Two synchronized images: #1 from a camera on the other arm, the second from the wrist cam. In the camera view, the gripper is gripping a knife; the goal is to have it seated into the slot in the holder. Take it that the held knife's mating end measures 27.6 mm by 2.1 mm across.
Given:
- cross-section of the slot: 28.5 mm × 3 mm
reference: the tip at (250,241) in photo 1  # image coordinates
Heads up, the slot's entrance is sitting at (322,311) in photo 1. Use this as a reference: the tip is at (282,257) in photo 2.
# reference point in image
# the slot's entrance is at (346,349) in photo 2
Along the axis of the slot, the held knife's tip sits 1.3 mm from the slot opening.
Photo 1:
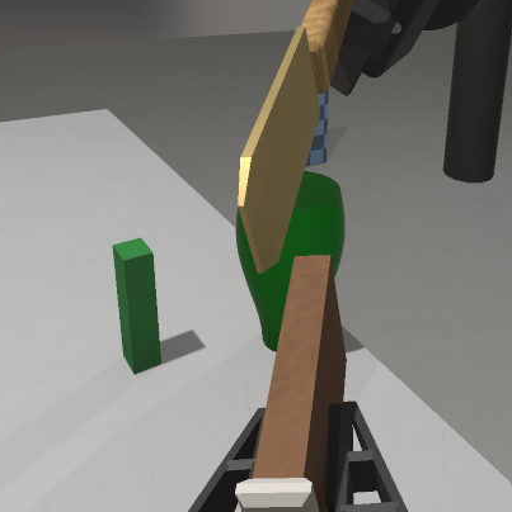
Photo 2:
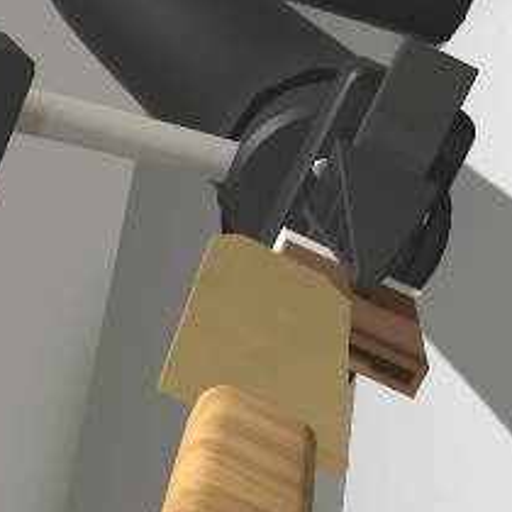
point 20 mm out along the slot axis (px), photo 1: (331,242)
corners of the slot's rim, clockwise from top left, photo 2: (283,311), (416,373), (409,386), (276,325)
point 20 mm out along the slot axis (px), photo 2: (348,391)
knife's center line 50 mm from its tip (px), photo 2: (262,372)
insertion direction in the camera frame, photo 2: [-0.02, -0.18, 0.98]
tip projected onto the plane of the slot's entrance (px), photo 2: (282,255)
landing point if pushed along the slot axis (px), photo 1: (249,245)
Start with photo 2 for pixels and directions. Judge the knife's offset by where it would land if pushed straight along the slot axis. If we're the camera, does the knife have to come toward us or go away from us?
away from us
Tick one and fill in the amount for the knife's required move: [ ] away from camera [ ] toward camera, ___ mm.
Away from camera, 18 mm
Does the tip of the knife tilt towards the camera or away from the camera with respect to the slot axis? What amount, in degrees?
towards, 3 deg
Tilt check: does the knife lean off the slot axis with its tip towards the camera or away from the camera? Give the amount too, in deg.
towards, 3 deg
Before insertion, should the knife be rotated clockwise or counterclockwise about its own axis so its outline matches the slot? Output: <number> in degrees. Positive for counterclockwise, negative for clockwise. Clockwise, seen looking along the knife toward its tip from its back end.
2
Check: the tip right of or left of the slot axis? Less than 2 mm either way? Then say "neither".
left
